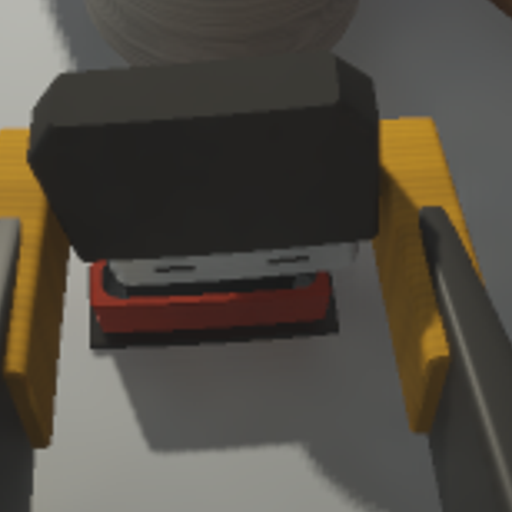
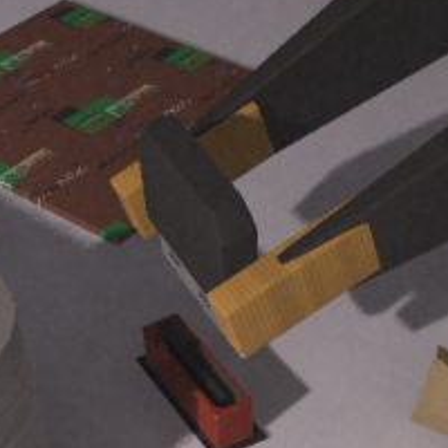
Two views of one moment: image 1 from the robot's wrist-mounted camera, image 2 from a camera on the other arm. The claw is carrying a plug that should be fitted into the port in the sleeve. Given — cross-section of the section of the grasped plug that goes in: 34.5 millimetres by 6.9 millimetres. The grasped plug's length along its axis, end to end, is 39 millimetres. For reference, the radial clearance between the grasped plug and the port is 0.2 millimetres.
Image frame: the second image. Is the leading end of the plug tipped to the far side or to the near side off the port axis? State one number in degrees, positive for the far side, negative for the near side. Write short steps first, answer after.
Leading end at (203, 286)
30 mm back along its center line: (195, 193)
If it were straight, that would be at (196, 182)
The difference has a component of 10.5 px to the near side
At about 2.79 px/mm, that's 10.5 / 2.79 = 3.8 mm
Its tail end leans asin(3.8 / 30) = 7° that way, so its leading end points to the far side
Final answer: 7

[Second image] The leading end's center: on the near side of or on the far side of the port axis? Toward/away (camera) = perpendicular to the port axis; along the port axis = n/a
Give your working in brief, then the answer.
The second image: leading end at (203, 286), port at (195, 362)
The first image: leading end at (234, 257), port at (209, 273)
Let g be the gap along the axis, d the offset away from the second image's camera, and s the offset to the right in the second image
s ≈ 3.5 mm
In the second image it looks 17.8 mm out along the axis: 0.71 g + 0.7 d - 0.01 s = 17.8
In the first image it looks 3.6 mm across the axis (right is positive): 0.89 d - 0.45 s = 3.6
Solving: g = 19.4 mm, d = 5.8 mm
Final answer: far side

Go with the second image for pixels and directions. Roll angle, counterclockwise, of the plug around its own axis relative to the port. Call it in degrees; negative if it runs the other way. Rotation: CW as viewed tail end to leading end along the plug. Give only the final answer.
-2

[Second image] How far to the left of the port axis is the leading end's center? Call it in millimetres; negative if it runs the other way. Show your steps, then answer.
Leading end at (203, 286), port at (195, 362)
Gap along the axis ≈ 19.3 mm
Pushed straight in, it lands at (208, 344)
Its miss has a component of 14.1 px right
Scale that way ≈ 4.02 px/mm
Offset = 14.1 / 4.02 = 3.5 mm
Final answer: -3.5
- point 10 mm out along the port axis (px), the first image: (207, 248)
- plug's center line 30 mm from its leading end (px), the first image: (204, 138)
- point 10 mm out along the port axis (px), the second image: (192, 333)
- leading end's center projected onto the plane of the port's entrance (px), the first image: (234, 305)

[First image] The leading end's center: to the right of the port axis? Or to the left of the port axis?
right

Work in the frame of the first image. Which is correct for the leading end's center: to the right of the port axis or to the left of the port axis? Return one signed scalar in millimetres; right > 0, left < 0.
3.8
